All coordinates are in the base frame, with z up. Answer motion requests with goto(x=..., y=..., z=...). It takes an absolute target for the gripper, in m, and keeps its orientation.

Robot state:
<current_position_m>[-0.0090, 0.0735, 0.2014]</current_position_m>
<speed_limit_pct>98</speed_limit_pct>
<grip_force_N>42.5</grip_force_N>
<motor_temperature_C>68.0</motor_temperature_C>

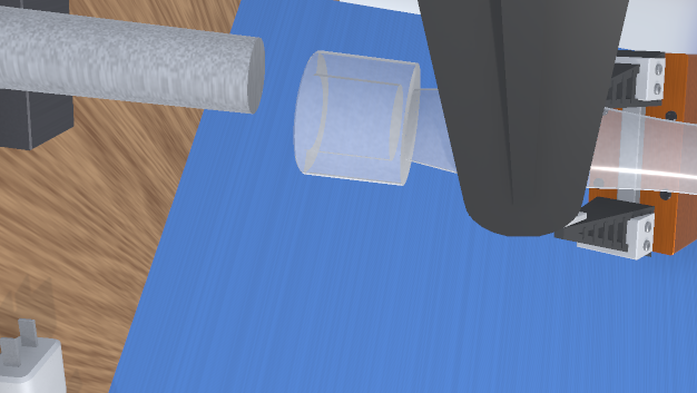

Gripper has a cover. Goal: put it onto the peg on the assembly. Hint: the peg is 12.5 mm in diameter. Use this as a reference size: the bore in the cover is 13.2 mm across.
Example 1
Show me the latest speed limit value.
98%
